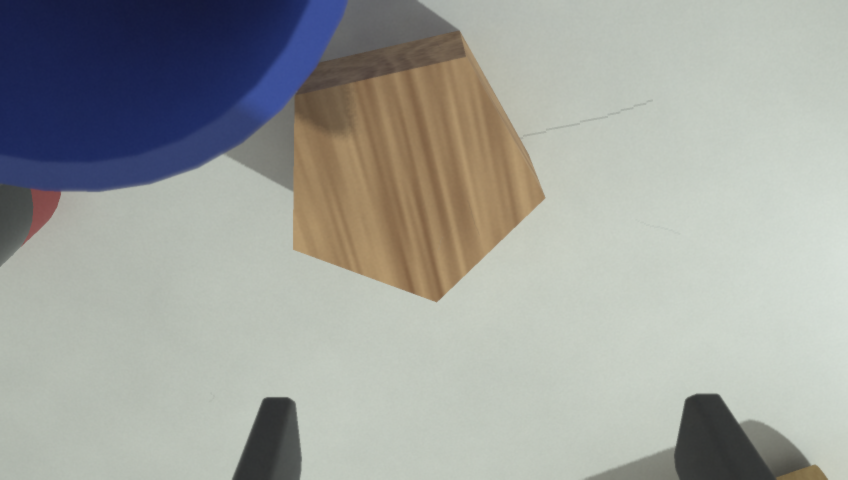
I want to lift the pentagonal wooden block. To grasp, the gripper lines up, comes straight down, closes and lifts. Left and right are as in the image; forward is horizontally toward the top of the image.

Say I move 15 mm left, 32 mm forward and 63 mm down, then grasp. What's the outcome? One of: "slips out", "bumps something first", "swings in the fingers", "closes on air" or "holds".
holds
